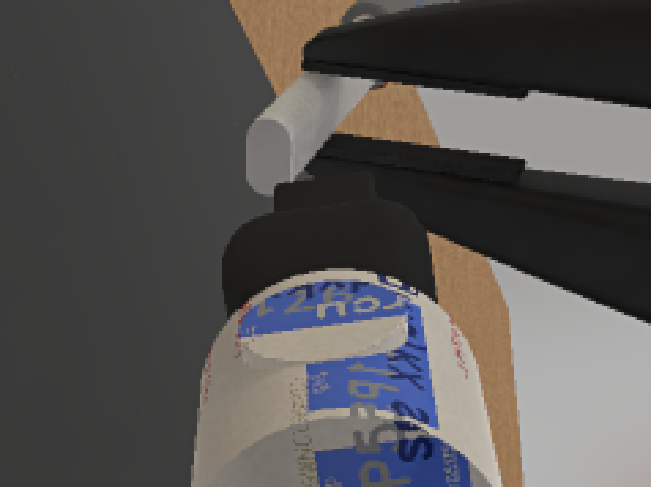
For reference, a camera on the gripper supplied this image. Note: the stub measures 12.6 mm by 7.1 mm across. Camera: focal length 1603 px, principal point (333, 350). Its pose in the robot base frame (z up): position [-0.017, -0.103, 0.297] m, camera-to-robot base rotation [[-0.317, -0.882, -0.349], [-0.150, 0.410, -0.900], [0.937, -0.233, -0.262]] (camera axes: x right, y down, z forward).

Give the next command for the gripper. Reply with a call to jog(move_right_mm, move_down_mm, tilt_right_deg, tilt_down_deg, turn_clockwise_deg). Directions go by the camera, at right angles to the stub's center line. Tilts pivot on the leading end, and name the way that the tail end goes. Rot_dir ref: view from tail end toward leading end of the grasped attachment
jog(-17.0, -1.6, -17, -2, 10)
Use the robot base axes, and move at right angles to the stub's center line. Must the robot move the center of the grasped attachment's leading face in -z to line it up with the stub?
Yes
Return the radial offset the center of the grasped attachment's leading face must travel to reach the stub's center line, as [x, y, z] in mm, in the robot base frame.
[7.1, -1.9, -15.4]
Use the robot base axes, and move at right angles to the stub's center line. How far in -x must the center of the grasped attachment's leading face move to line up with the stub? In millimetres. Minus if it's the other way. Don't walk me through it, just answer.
-7.1
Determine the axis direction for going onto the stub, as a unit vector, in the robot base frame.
[0.00, -0.99, 0.12]
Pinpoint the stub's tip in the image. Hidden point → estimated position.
(268, 157)
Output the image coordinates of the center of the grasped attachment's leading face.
(332, 239)
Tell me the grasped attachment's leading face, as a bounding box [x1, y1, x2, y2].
[272, 169, 389, 306]
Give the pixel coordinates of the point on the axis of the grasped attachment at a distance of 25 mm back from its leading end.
(337, 325)
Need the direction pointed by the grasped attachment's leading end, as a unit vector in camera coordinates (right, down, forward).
[-0.02, -0.49, 0.87]
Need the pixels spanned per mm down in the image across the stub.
6.2
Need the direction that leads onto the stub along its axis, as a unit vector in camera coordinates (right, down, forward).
[0.26, -0.44, 0.86]
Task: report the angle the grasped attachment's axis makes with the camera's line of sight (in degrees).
25
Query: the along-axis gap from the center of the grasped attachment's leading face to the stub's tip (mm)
24.8
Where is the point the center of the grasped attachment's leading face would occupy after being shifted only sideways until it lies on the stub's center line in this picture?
(215, 216)
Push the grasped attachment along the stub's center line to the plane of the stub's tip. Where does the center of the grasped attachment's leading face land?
(375, 178)
